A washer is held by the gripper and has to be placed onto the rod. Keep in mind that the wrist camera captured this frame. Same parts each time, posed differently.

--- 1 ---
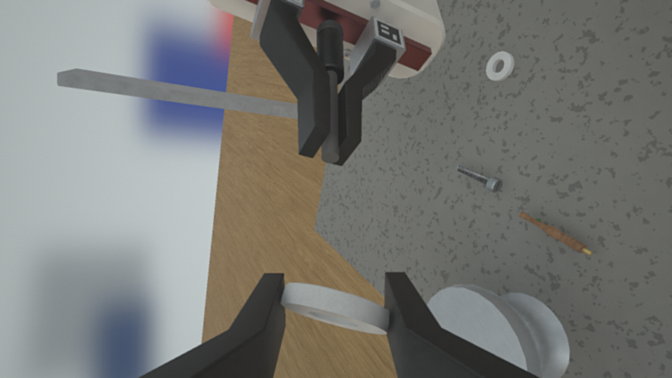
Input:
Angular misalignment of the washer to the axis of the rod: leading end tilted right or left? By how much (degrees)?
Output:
right, 15°

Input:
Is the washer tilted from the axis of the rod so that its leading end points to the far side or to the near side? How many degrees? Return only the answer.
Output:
near side, 8°

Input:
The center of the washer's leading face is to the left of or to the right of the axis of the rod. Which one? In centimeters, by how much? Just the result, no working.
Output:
right, 0.19 cm
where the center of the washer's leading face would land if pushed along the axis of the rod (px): (335, 158)
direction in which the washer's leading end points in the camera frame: [0.25, -0.87, 0.42]

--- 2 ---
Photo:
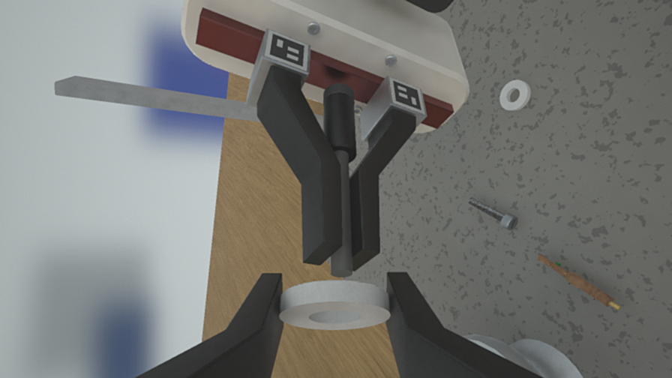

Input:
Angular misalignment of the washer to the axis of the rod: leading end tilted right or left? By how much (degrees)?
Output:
0°

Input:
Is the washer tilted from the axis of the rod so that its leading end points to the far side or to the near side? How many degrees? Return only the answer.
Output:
0°

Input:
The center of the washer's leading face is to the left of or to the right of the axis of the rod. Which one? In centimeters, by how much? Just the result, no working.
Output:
left, 0.20 cm
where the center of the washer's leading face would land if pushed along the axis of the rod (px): (334, 273)
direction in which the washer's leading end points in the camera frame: [-0.01, -0.83, 0.55]

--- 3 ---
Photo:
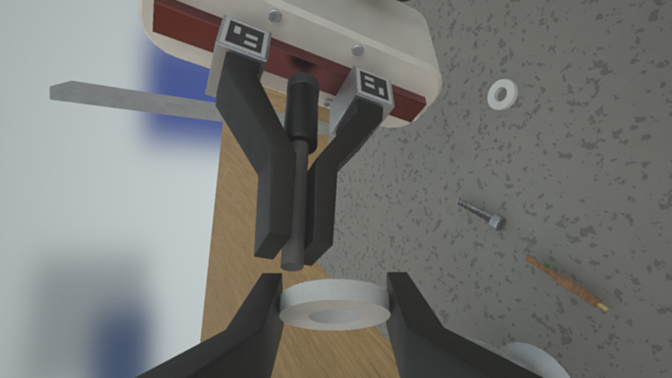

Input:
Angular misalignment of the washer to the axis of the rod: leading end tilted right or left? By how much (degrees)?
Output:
0°

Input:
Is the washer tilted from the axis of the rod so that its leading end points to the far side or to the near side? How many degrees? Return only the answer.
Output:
0°

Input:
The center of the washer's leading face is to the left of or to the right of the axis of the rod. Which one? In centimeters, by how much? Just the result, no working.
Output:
right, 1.19 cm
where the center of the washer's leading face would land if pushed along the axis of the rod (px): (334, 275)
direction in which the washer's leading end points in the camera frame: [-0.01, -0.82, 0.57]
